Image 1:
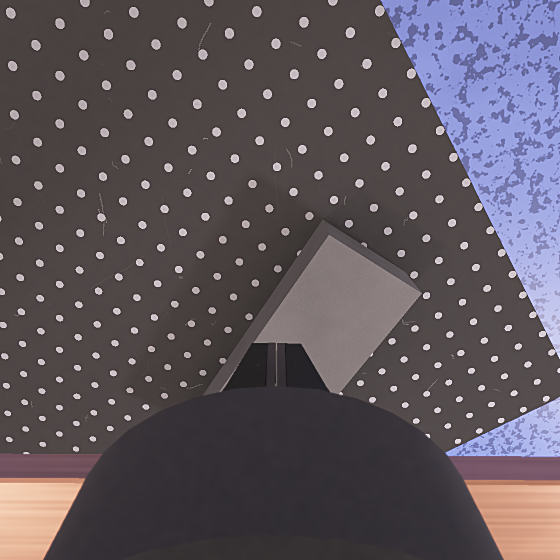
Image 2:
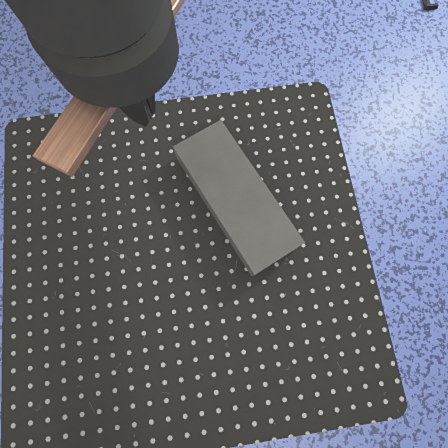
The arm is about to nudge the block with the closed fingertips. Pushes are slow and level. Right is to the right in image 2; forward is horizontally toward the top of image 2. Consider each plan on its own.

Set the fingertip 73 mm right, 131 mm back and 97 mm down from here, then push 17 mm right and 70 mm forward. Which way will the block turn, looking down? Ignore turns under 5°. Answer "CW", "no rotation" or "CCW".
CCW

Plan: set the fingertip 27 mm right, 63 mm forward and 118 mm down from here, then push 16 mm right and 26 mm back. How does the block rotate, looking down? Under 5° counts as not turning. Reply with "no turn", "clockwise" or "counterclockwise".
no turn

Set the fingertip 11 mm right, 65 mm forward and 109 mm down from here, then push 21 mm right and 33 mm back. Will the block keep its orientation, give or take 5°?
Yes.

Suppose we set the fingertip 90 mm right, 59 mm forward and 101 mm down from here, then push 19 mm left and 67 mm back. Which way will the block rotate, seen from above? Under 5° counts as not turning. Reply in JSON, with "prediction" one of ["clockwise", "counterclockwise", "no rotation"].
{"prediction": "counterclockwise"}

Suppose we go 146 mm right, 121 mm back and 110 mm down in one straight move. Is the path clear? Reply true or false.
true

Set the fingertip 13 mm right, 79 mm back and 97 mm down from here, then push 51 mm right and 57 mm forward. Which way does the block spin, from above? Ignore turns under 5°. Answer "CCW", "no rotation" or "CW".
no rotation

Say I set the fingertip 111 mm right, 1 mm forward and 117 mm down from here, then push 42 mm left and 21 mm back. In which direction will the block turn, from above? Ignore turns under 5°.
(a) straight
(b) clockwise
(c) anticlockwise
a

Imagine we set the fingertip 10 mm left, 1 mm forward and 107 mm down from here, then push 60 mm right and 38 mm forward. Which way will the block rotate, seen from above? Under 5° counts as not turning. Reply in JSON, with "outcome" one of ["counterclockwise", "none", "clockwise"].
{"outcome": "clockwise"}

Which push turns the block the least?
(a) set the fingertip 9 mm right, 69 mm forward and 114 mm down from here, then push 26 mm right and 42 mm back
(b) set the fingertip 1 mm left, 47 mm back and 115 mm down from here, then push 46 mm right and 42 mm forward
(a)
